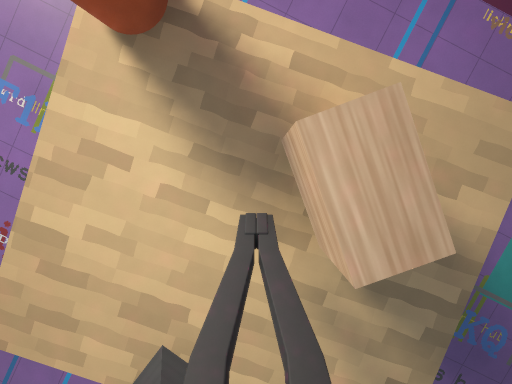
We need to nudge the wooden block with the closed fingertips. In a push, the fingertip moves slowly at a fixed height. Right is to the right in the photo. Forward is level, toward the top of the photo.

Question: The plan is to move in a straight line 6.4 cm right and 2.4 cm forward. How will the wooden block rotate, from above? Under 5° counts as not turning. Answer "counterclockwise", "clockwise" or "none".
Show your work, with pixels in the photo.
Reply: The push goes from [256, 221] to [354, 184].
In the photo, it goes mostly right.
The center of mass is at [350, 184].
The push's line passes through the center of mass.
Pushing right, through the center of mass, slides it with almost no turn.
Answer: none

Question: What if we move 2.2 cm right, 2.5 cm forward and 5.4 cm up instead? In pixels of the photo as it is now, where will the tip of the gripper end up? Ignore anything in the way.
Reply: [304, 187]

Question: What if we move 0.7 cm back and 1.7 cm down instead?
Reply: [256, 225]

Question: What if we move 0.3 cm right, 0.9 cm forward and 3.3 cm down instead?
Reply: [259, 202]
